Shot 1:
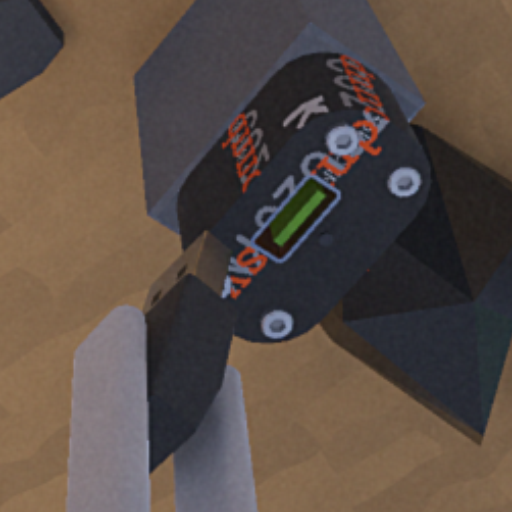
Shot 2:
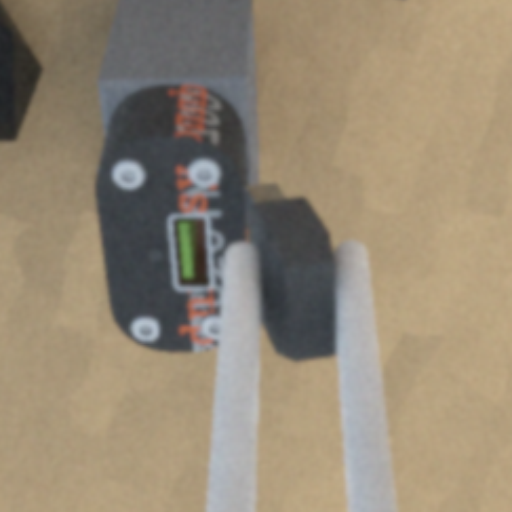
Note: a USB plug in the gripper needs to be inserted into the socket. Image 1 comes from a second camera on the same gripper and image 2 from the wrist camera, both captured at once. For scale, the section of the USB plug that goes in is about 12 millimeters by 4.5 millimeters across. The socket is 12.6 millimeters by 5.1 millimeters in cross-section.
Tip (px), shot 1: (191, 268)
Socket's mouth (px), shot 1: (295, 218)
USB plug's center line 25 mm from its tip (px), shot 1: (150, 408)
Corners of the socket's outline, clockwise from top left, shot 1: (310, 175), (339, 194), (280, 260), (252, 242)
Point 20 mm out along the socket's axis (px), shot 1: (325, 316)
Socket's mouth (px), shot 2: (191, 252)
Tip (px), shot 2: (263, 223)
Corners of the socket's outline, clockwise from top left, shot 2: (171, 217), (205, 216), (210, 287), (177, 287)
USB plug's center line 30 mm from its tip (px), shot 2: (312, 312)
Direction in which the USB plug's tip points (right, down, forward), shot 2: [-0.24, -0.44, 0.87]
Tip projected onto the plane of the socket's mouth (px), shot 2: (263, 193)
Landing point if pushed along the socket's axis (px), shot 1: (185, 229)
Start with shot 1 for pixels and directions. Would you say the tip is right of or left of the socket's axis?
Left
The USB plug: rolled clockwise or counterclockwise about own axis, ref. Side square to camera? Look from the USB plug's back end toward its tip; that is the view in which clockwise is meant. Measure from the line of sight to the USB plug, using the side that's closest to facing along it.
Clockwise
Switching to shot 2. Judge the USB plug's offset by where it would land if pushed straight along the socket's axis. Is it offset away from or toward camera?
Toward
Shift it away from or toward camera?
Away
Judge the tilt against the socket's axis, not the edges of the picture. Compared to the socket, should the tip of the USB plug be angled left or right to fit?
Right.
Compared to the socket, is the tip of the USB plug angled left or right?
Left.
